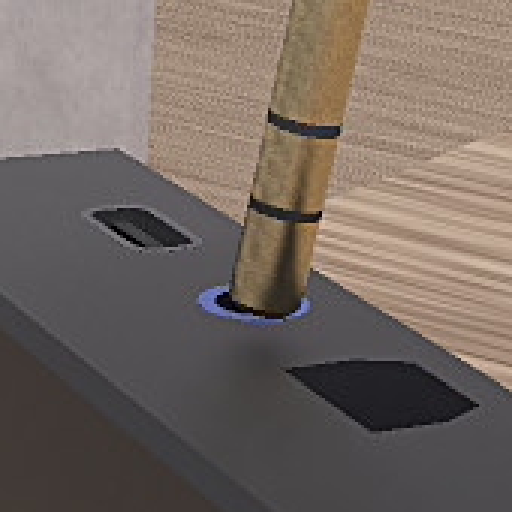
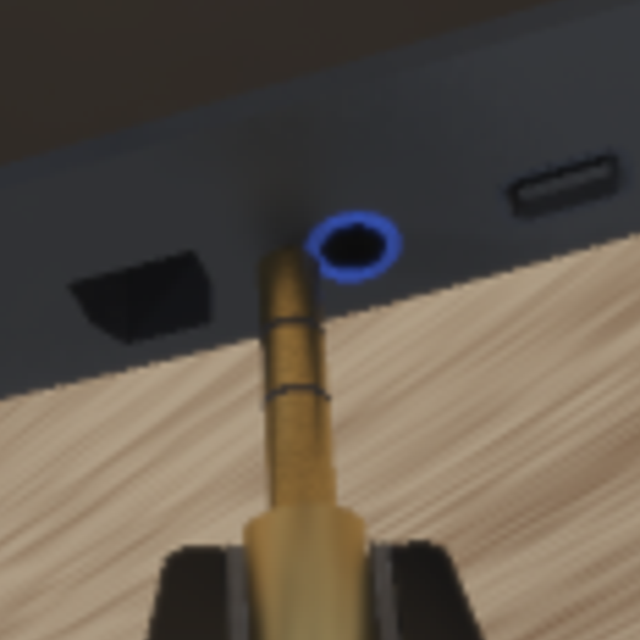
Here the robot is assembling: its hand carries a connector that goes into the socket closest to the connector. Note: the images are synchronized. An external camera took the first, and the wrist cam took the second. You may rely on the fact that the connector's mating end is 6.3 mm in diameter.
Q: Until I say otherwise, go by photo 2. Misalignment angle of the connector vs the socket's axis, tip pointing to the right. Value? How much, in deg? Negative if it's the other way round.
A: 1
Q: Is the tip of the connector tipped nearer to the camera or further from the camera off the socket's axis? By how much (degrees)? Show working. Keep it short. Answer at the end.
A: If it were straight, the connector would be seen about 46° from end-on
It's seen about 54° from end-on
Its rear end leans 54 - 46 = 8° further from the camera, so its tip points nearer to the camera
So: 8 degrees nearer
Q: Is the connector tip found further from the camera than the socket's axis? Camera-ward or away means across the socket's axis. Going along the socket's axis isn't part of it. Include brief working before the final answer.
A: Photo 2: tip at [287, 258], socket at [353, 247]
Photo 1: tip at [262, 310], socket at [253, 303]
Let g be the gap along the axis, d the offset away from photo 2's camera, and s the offset to the right in photo 2
s ≈ -6.9 mm
In photo 2 it looks 0.2 mm out along the axis: 0.71 g + 0.7 d + 0.03 s = 0.2
In photo 1 it looks 0.8 mm across the axis (right is positive): 0.96 d - 0.29 s = 0.8
Solving: g = 1.8 mm, d = -1.3 mm
So: no
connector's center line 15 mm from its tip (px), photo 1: [299, 143]
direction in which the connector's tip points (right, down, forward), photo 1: [-0.21, 0.95, 0.24]
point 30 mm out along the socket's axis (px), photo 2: [383, 488]
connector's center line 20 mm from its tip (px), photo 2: [298, 432]
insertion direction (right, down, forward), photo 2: [0.01, -0.63, 0.78]
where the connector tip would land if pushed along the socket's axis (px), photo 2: [286, 246]
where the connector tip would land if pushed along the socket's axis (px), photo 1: [261, 330]
